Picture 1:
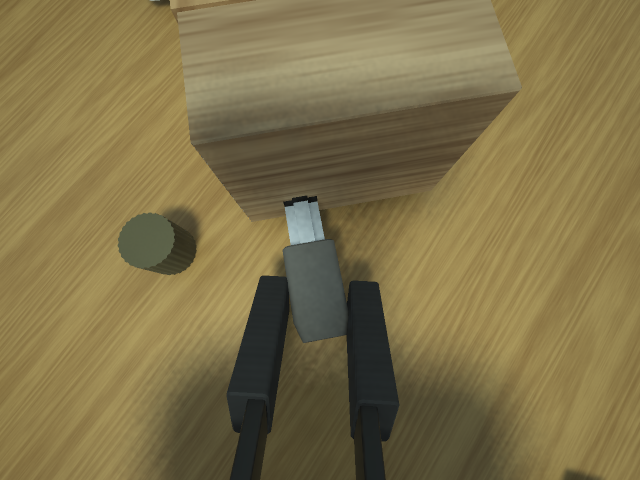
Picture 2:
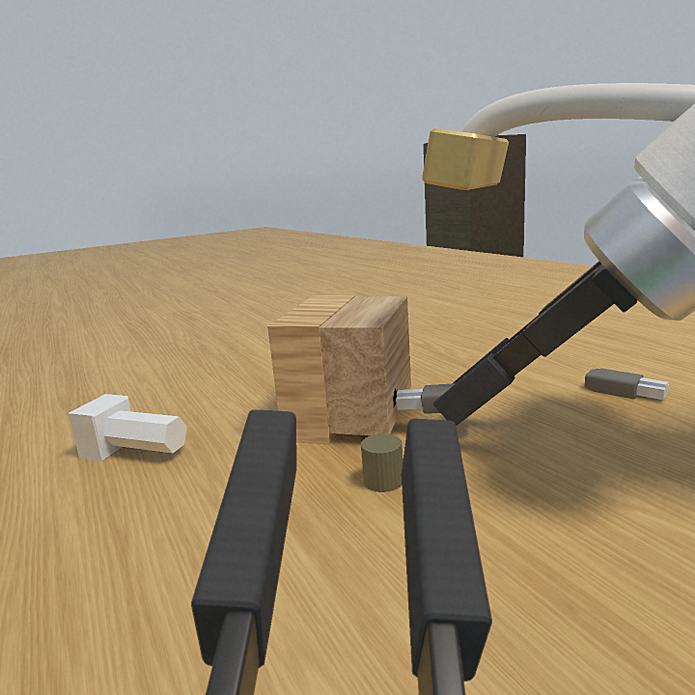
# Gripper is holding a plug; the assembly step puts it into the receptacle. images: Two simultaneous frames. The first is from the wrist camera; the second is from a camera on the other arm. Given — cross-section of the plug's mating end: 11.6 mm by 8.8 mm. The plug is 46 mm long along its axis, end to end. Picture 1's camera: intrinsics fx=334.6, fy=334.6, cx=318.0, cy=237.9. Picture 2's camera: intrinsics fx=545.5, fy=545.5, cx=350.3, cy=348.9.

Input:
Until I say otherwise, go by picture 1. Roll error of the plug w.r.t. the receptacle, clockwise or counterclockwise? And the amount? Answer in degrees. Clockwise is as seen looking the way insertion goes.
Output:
0°
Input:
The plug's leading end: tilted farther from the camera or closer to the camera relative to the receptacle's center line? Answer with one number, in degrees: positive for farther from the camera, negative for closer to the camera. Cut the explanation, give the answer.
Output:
5
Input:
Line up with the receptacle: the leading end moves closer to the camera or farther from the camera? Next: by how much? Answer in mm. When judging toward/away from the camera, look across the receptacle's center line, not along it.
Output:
Closer, 1.0 mm
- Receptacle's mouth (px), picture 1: (300, 202)
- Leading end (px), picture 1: (301, 207)
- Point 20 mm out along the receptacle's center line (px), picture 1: (310, 256)
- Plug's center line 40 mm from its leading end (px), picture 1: (321, 320)
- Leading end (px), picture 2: (398, 400)
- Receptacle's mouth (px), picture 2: (395, 398)
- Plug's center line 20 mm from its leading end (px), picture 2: (432, 398)
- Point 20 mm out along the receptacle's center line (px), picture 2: (429, 400)
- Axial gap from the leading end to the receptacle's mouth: 1.7 mm
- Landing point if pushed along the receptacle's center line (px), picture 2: (395, 400)
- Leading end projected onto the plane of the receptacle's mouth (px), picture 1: (300, 202)
